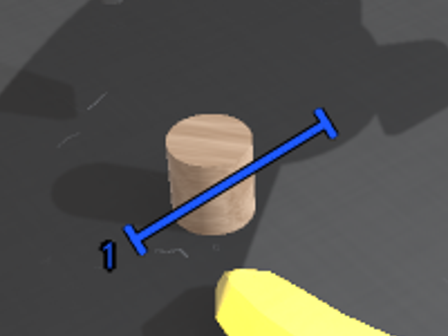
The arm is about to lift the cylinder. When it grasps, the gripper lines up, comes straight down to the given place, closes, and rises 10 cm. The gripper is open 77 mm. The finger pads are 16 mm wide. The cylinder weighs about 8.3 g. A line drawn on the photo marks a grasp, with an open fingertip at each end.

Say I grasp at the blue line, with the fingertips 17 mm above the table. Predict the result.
It's held firmly, and lifts cleanly.
